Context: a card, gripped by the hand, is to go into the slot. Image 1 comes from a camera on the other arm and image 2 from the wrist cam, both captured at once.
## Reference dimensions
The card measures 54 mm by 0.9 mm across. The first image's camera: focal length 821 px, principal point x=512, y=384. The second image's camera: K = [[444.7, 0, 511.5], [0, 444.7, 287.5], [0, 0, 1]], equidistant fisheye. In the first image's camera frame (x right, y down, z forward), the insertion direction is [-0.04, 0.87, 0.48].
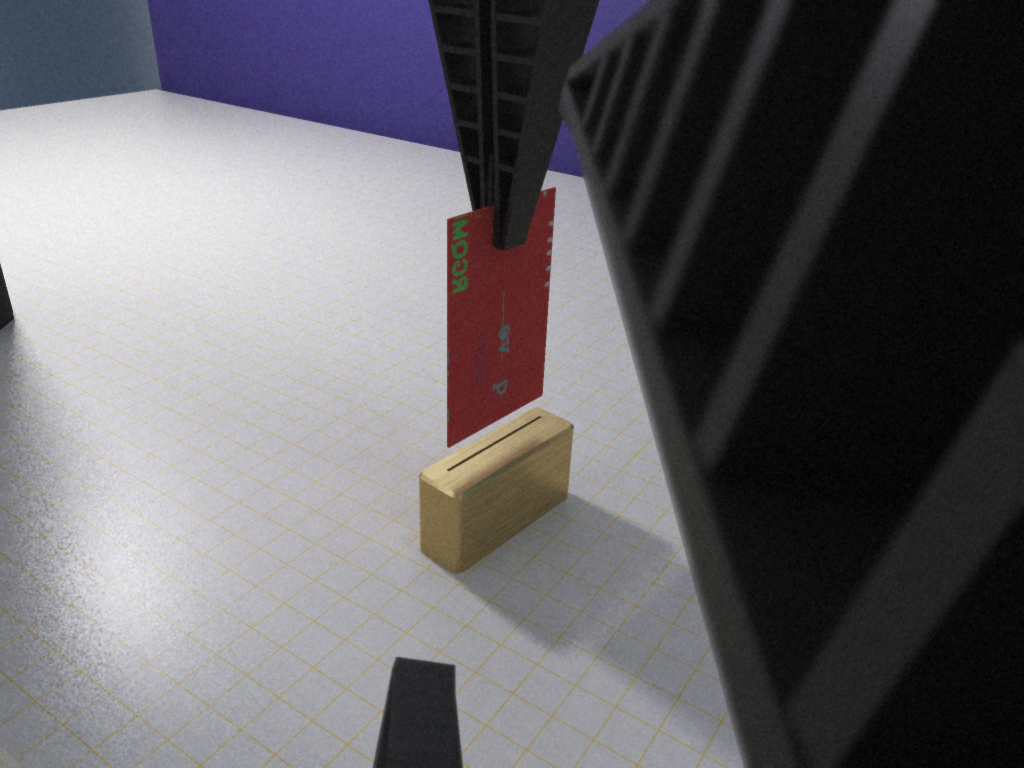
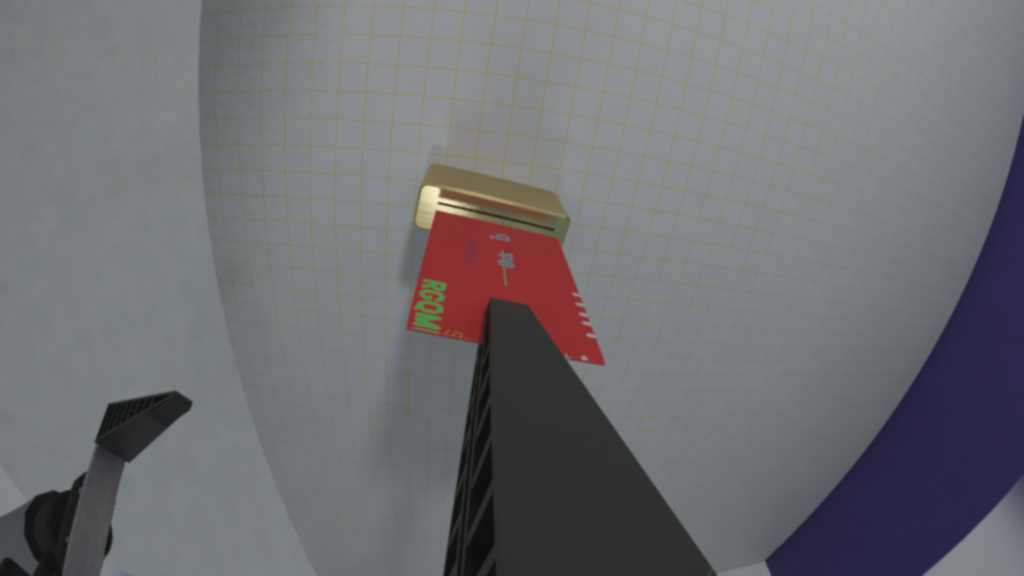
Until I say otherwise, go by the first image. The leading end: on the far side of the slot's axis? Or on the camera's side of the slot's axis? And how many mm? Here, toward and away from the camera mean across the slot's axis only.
0 mm
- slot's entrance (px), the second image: x=497, y=216
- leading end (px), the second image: x=497, y=224
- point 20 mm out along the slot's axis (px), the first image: x=498, y=397
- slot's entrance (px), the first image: x=496, y=442
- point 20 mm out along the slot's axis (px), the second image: x=499, y=233
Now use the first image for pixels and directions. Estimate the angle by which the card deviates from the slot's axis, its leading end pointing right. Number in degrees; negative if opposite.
0
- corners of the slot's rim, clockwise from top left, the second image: x=439, y=201, x=553, y=228, x=552, y=231, x=439, y=204
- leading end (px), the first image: x=497, y=420
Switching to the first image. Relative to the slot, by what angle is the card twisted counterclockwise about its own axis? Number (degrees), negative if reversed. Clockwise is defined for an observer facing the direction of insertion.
0
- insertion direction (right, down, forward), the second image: [-0.07, -0.49, 0.87]
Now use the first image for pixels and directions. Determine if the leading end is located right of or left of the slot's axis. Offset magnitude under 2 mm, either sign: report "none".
none
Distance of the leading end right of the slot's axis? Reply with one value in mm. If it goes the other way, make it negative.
0
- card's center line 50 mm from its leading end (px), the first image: x=501, y=300
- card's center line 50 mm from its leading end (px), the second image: x=503, y=281
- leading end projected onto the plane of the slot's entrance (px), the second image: x=496, y=216
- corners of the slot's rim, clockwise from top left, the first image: x=448, y=468, x=538, y=416, x=540, y=417, x=450, y=470
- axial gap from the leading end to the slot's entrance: 10 mm
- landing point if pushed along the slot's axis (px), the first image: x=496, y=442
